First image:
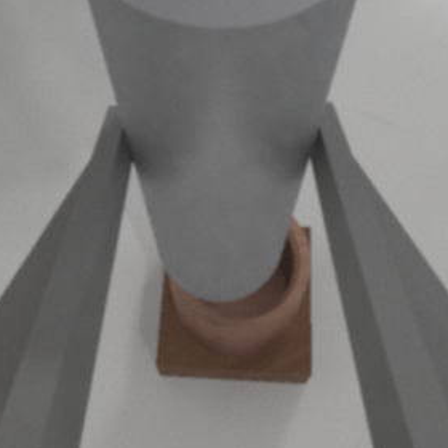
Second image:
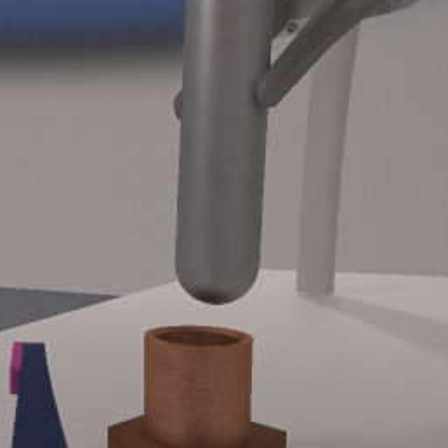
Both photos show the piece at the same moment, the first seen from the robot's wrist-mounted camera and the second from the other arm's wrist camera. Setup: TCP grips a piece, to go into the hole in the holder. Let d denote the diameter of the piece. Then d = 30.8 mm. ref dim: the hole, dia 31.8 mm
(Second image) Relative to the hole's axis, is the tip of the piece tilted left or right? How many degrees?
1.3° left
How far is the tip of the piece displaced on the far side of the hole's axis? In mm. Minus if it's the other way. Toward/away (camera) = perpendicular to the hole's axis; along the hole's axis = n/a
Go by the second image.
0
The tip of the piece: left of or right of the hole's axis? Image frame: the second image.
Right
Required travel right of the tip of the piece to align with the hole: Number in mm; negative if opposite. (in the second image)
-6
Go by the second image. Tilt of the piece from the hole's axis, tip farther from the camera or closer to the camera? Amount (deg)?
2.6° closer
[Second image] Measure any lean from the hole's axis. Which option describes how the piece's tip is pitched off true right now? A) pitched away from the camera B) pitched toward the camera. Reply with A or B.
B
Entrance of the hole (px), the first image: [238, 257]
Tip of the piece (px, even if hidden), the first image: [220, 254]
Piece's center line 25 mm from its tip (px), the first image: [220, 225]
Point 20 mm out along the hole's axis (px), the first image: [240, 233]
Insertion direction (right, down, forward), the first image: [0.02, 0.45, 0.89]
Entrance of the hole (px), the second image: [197, 335]
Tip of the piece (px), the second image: [214, 303]
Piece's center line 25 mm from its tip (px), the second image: [217, 238]
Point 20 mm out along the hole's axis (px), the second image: [198, 284]
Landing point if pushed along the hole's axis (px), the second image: [213, 336]
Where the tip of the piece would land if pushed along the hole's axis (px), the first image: [220, 268]
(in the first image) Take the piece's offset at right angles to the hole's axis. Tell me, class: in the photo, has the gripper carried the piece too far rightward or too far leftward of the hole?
It has carried it too far leftward.
